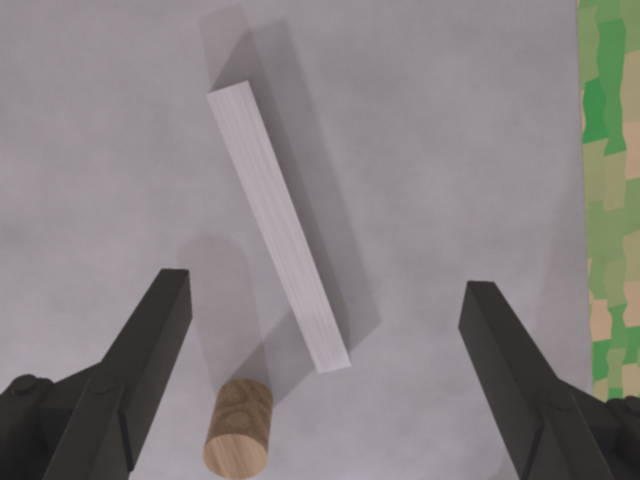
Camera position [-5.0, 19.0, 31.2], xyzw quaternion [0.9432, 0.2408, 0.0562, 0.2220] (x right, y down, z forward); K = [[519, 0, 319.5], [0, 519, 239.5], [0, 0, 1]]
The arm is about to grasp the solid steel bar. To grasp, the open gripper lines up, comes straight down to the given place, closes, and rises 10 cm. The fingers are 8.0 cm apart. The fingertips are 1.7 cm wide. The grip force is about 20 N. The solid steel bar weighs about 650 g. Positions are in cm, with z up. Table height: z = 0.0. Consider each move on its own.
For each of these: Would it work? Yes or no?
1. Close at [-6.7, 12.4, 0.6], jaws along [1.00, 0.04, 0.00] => No
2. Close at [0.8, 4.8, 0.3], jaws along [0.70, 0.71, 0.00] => Yes
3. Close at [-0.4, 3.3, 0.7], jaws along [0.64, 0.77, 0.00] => Yes
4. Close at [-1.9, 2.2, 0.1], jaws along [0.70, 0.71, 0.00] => No
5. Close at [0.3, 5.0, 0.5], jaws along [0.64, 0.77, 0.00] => Yes
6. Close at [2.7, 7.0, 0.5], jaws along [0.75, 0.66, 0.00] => No
